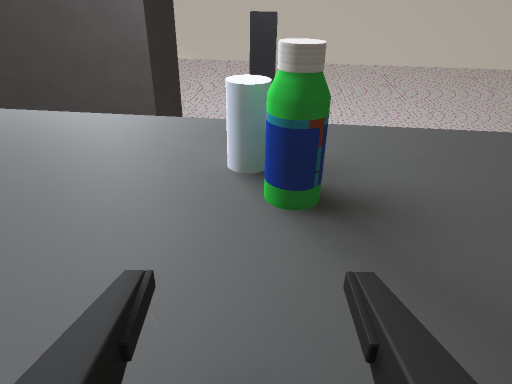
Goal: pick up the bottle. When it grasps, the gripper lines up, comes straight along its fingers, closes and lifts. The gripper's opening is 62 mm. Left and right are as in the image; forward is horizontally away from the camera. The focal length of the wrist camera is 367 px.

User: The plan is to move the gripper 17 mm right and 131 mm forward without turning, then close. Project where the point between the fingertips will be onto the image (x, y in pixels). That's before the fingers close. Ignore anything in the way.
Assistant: [280, 138]

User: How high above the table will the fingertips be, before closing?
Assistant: 47 mm

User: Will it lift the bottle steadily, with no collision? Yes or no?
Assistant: No
